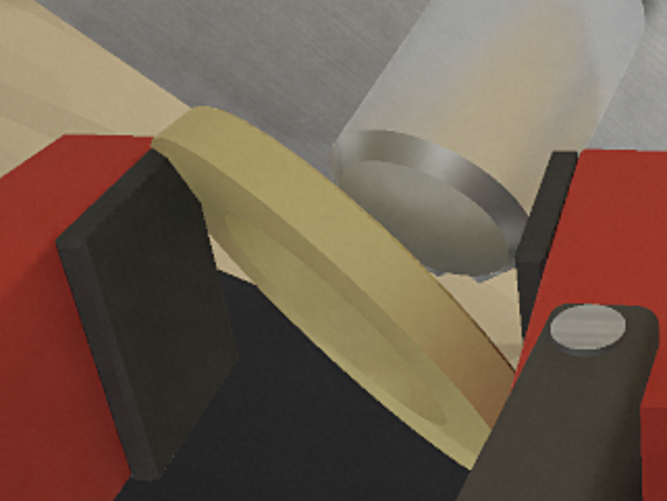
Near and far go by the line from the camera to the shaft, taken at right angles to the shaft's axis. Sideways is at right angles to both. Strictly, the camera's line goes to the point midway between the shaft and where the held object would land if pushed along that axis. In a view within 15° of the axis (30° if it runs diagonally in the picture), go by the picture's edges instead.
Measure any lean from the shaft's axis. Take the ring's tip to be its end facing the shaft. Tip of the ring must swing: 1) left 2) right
1
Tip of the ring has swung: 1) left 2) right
2
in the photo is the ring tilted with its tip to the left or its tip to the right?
right
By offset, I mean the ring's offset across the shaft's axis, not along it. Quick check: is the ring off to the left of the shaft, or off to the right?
It's off to the left.
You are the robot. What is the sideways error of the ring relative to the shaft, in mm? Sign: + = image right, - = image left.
-0.8 mm
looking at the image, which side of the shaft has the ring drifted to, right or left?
left
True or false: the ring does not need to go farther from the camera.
False
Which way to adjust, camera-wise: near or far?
Far.
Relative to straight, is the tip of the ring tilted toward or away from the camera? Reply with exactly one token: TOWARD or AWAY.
TOWARD
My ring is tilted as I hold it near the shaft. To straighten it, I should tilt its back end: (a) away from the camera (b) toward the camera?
b
